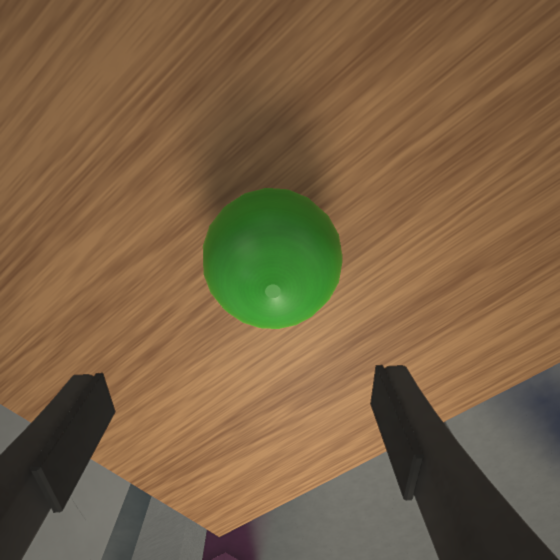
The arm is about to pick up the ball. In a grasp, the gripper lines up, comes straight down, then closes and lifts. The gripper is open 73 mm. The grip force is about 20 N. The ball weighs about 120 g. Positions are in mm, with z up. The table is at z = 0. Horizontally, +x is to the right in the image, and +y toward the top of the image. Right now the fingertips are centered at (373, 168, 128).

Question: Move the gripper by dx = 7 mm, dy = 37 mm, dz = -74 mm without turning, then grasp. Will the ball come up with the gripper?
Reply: No

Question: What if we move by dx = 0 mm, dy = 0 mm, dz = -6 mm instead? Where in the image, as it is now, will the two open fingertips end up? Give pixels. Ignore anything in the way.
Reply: (118, 378) and (367, 370)

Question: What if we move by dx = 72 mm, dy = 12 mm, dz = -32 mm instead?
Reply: (349, 296) and (552, 291)
